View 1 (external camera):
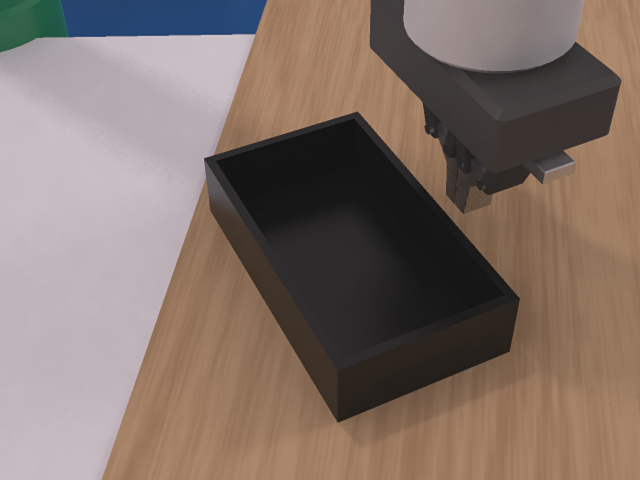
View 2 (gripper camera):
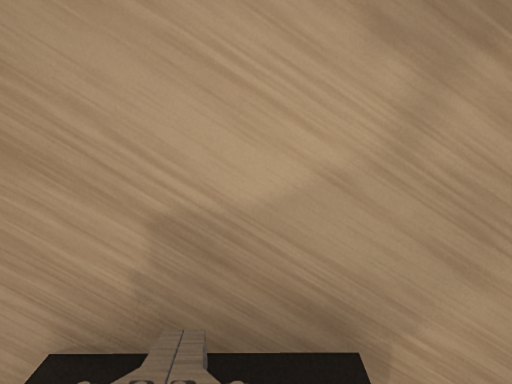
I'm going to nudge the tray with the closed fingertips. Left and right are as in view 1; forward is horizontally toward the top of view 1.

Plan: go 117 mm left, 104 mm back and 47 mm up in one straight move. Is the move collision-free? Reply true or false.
false
